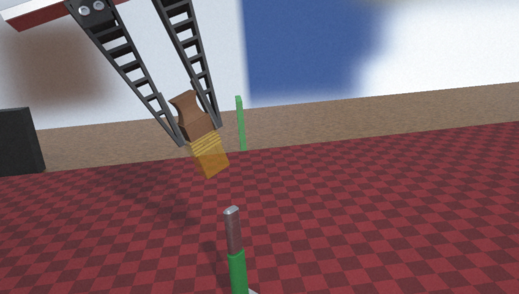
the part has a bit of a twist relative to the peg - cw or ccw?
cw
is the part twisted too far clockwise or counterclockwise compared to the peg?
clockwise
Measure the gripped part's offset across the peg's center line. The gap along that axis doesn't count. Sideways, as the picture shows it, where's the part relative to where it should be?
Too far left
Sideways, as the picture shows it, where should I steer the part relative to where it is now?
Further right
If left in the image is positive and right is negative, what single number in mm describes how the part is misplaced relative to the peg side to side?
+8 mm
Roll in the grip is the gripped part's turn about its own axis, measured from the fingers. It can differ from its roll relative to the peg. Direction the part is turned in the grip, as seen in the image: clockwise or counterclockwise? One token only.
counterclockwise
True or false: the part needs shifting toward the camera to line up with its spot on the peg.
False
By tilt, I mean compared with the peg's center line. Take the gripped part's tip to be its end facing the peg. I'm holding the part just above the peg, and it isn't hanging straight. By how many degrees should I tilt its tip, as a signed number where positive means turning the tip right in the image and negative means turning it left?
-15°
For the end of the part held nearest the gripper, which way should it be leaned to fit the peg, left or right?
right
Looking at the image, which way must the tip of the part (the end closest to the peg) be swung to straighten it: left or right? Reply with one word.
left
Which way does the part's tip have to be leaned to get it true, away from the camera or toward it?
Toward
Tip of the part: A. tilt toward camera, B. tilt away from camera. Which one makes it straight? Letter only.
A
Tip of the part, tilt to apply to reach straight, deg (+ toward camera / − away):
8°
